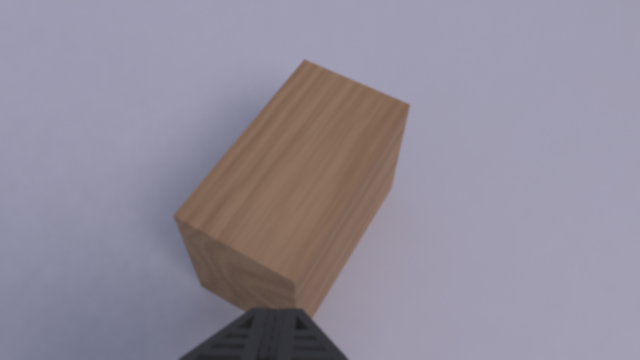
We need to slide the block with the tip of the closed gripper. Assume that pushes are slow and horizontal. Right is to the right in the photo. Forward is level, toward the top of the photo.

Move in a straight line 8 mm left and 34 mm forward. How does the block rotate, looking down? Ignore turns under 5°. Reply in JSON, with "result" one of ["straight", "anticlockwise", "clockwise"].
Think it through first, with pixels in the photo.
The push goes from (277, 323) to (256, 212).
In the photo, it goes mostly up.
The center of mass is at (301, 199). Projected to the push's height, it's at (300, 163).
The push's line passes left of the center of mass.
Pushing up, left of the center of mass, turns it clockwise.
Answer: {"result": "clockwise"}
